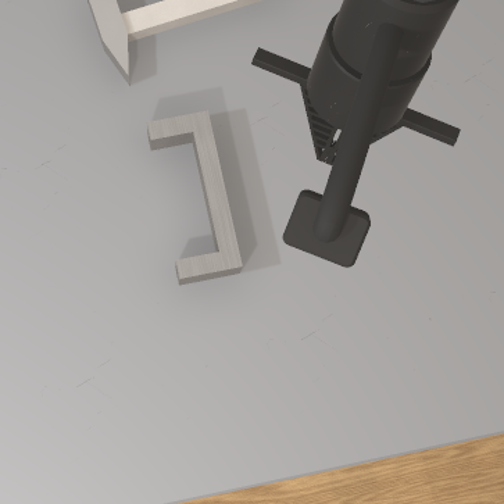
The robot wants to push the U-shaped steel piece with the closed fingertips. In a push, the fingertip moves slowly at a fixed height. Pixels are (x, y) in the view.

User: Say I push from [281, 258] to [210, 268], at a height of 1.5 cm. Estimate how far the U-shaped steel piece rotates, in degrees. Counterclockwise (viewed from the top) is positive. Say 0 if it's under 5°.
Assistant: -18
